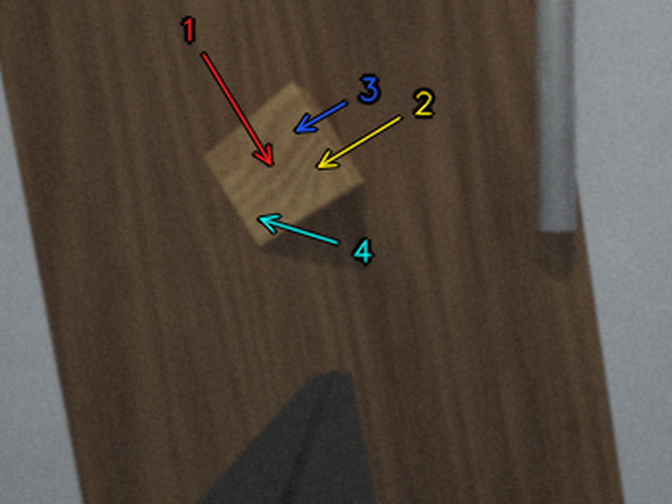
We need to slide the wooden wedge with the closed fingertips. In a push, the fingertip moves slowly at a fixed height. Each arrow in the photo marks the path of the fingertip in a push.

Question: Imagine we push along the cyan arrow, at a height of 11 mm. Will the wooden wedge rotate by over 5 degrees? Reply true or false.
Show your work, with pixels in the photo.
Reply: The push goes from (337, 242) to (261, 219).
In the photo, it goes mostly left.
The center of mass is at (293, 160).
The push's line passes below the center of mass.
Pushing left, below the center of mass, turns it clockwise.
Answer: true
